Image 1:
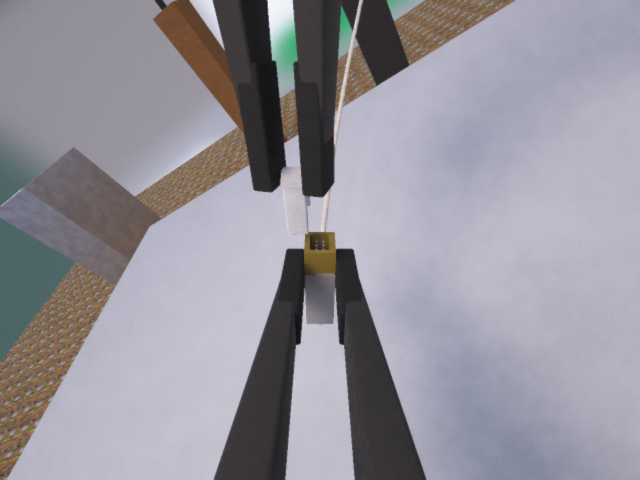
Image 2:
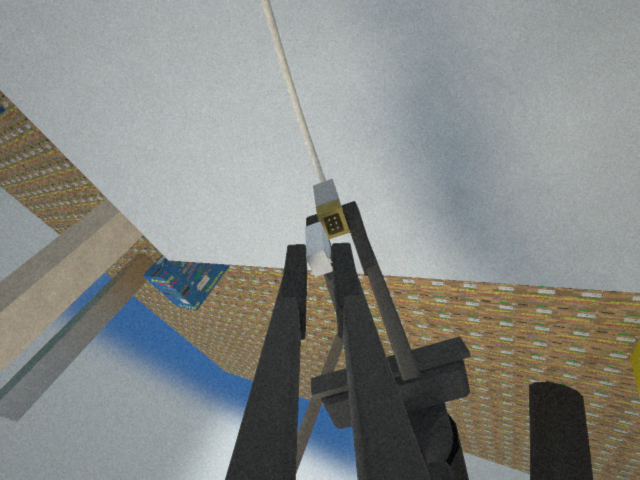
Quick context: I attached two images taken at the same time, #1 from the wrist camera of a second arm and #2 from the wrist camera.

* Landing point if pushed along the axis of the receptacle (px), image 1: (299,239)
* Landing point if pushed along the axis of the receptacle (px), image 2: (315,226)
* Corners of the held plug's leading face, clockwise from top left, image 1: (288,220), (308,218), (308,234), (288,235)
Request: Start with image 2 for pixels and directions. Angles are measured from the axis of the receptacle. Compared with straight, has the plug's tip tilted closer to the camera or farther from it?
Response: Closer to the camera.
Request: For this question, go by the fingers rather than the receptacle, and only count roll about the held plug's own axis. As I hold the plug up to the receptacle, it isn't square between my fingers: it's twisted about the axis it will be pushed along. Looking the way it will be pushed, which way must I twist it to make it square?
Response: Clockwise
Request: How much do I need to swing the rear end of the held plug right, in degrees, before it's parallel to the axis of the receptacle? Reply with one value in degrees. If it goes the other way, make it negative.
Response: 1
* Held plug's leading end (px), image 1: (298,227)
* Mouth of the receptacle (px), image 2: (333,224)
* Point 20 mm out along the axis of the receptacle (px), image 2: (338,244)
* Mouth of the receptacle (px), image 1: (320,241)
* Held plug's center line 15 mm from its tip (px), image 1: (295,196)
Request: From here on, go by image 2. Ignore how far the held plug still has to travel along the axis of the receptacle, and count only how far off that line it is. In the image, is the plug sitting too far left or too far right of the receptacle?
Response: Left
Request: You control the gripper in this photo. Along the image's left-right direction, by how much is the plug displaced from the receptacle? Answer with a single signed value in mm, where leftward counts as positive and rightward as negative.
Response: +9.3 mm
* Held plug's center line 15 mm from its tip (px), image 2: (318,250)
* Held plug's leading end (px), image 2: (316,232)
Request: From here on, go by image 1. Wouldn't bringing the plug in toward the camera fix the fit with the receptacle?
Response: Yes
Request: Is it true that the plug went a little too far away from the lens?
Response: Yes
